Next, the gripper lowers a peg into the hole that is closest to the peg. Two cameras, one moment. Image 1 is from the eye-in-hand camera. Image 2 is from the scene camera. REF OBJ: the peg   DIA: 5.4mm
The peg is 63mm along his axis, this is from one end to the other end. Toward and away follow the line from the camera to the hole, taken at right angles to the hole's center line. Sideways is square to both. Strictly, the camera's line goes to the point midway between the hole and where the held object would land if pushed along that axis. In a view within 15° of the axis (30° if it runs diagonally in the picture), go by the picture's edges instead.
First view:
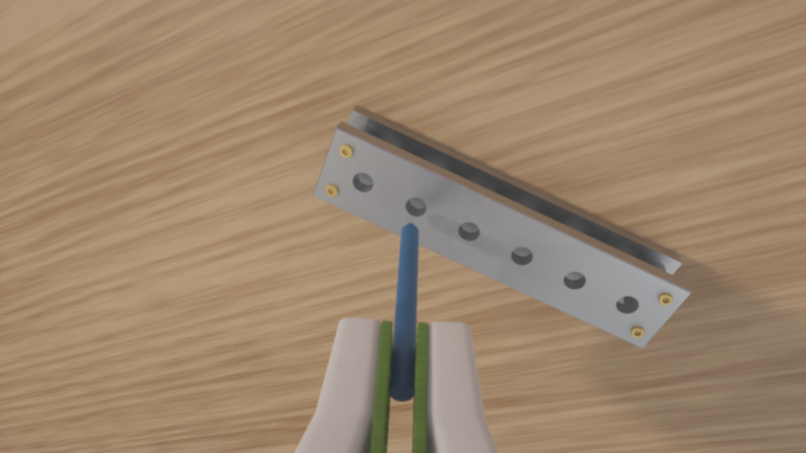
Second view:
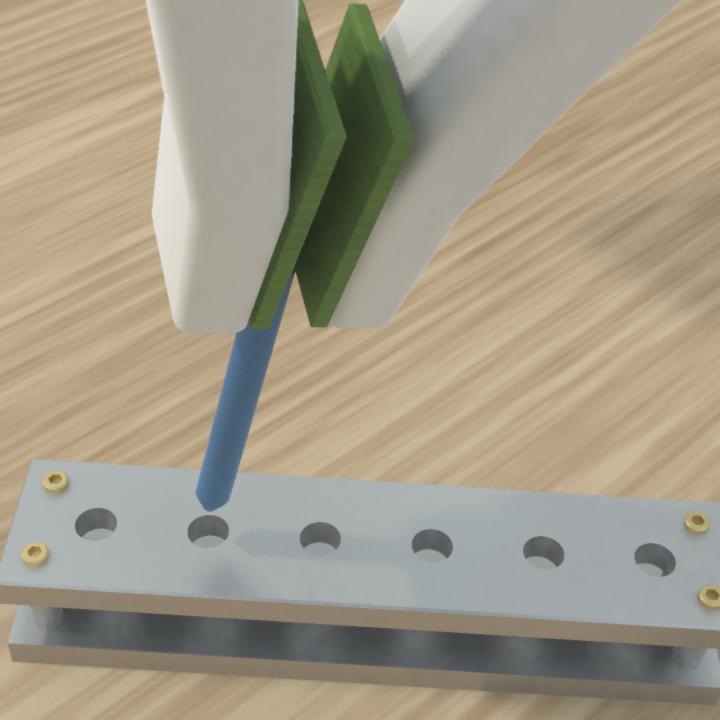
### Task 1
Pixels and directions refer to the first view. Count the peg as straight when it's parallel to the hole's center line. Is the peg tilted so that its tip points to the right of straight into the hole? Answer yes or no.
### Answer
no
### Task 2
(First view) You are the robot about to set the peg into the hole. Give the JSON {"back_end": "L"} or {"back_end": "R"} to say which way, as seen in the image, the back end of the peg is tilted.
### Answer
{"back_end": "R"}
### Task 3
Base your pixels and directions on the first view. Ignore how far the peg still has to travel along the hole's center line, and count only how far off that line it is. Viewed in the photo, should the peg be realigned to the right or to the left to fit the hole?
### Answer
Left
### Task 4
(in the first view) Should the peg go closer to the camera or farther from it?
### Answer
Closer
